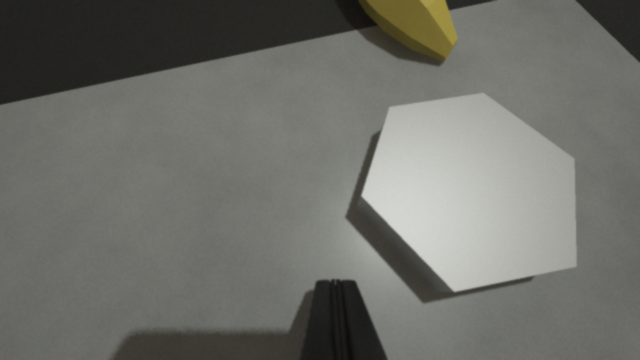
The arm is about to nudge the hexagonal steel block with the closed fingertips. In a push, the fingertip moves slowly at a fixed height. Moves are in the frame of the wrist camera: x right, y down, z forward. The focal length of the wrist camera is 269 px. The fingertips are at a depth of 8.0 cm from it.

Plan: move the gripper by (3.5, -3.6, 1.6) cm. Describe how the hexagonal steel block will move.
It slides, and turns clockwise by about 15° (seen from above).

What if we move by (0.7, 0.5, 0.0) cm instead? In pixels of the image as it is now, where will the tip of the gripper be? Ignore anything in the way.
(359, 301)

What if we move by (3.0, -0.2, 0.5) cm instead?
(430, 274)

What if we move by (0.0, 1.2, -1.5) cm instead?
(339, 358)
